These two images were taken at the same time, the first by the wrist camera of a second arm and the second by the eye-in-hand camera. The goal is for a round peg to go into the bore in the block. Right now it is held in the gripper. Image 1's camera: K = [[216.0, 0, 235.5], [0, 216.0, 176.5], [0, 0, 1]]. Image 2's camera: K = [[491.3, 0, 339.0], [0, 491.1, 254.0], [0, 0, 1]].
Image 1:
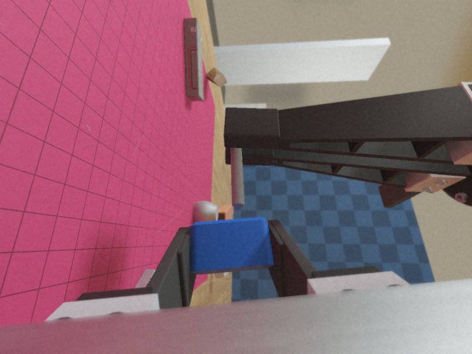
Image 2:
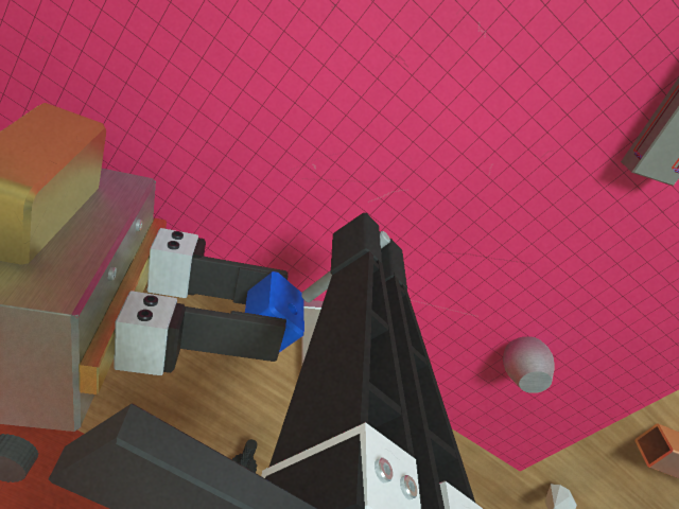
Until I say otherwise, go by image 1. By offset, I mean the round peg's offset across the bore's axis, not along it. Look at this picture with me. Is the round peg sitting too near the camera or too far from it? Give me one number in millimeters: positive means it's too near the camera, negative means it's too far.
+0.9 mm

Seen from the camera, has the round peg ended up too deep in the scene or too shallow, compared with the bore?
Too shallow

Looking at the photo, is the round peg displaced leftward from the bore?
No

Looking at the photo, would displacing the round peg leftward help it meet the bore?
Yes

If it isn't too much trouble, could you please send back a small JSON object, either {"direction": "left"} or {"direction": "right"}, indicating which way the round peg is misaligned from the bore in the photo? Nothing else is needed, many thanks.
{"direction": "right"}

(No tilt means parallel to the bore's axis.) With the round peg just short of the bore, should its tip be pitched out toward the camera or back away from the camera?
Out toward the camera

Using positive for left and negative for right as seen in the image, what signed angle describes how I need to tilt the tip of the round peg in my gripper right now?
-3°

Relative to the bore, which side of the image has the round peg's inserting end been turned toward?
Left

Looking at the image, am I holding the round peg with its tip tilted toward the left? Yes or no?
Yes
